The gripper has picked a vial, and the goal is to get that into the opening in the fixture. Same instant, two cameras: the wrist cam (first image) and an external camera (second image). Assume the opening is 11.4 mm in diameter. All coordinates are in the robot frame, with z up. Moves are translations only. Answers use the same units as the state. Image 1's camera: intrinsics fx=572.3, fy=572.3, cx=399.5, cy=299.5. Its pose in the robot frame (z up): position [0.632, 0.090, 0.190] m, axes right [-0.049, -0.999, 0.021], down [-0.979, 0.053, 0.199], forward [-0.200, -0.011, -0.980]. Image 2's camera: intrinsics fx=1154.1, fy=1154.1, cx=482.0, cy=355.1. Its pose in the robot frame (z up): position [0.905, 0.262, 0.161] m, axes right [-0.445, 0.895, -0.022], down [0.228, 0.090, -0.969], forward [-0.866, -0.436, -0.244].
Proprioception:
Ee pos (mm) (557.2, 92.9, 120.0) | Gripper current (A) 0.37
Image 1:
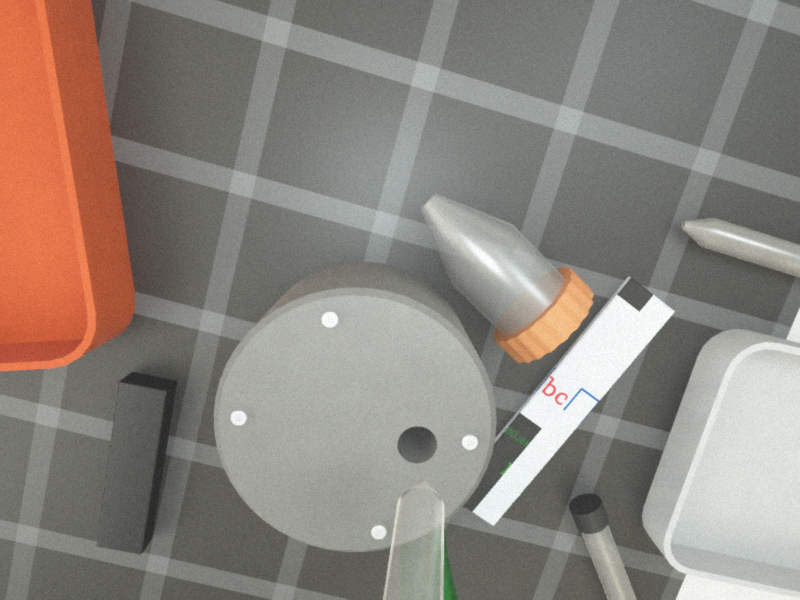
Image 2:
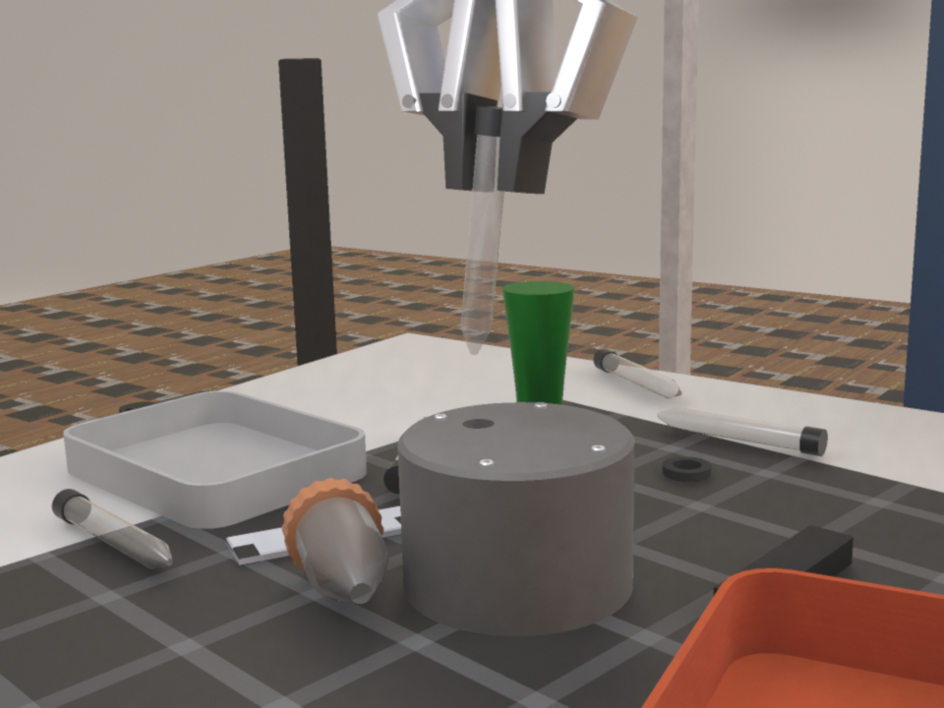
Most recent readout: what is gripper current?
0.37 A

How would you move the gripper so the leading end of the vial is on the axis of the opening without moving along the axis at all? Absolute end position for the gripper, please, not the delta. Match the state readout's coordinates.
(555.1, 93.0, 120.0)

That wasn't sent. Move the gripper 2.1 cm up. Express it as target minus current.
(0.0, 0.0, 21.0)
